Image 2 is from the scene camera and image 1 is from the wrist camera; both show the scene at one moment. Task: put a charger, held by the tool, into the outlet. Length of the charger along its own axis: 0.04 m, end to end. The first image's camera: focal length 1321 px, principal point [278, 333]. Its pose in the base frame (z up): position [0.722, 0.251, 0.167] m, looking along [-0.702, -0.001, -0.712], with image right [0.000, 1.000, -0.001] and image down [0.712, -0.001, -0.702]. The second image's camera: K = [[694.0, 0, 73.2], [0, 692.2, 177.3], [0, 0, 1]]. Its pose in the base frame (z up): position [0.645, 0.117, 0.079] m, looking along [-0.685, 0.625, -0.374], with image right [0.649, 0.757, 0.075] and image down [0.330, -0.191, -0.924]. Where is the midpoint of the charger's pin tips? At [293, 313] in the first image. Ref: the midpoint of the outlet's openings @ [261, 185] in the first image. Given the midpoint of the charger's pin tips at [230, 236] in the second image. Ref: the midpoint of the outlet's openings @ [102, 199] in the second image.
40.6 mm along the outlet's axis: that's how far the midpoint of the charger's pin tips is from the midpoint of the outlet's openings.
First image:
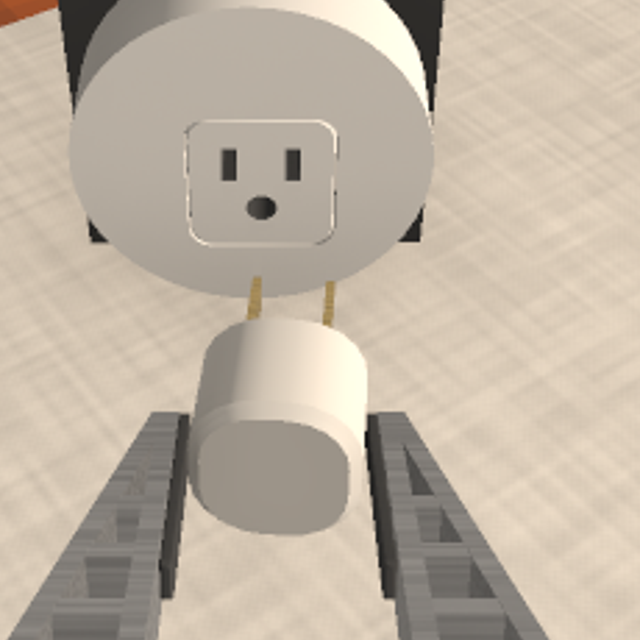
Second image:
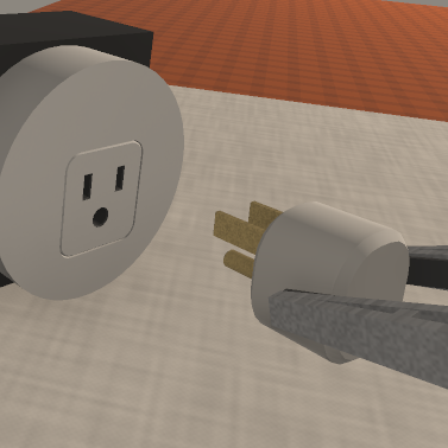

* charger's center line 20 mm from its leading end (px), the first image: [284, 392]
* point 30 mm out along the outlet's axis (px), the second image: [180, 239]
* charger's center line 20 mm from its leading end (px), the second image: [296, 266]
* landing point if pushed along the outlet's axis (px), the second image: [118, 182]
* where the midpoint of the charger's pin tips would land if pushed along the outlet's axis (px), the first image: [292, 169]

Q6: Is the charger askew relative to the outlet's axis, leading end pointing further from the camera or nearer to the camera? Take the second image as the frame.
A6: further

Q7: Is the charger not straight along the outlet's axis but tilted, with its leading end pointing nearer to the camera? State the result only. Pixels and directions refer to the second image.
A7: no

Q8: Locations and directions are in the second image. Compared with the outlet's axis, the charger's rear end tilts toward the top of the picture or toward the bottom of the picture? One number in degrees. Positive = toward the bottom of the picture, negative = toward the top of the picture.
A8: -1

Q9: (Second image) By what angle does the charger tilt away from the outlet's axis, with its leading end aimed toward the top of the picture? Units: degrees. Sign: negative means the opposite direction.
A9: -1

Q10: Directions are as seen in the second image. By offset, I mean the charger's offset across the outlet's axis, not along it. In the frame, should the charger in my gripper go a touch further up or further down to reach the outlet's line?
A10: down

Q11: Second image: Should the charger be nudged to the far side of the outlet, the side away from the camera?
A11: No

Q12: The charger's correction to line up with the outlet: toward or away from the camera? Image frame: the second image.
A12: Toward
